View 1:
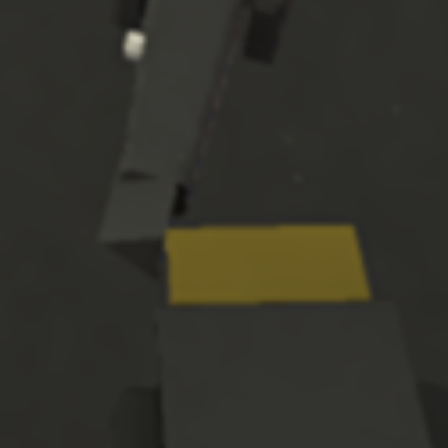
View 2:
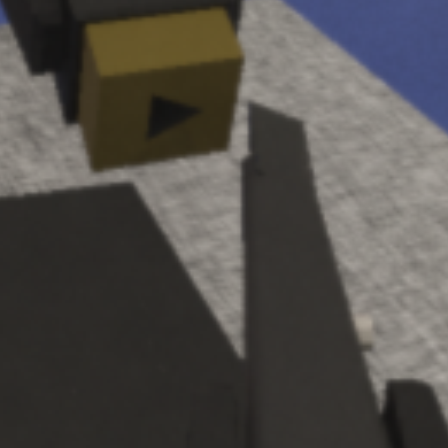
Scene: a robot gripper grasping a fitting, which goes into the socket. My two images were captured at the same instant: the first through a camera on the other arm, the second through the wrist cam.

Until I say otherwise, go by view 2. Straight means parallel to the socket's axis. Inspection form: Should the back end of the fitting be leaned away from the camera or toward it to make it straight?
The back end should be leaned 7° away from the camera.

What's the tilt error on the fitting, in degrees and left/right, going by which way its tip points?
13° right

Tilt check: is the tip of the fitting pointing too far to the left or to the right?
right

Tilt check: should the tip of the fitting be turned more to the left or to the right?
left

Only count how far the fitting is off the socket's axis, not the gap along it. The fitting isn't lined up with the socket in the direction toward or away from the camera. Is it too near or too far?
Too far

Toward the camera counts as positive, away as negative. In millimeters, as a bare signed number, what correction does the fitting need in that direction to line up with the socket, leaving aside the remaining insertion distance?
3.8

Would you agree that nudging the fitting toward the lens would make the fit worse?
No

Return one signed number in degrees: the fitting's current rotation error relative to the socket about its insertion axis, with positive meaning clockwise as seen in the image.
-7

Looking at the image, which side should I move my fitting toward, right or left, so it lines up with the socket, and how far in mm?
Left, 10.6 mm
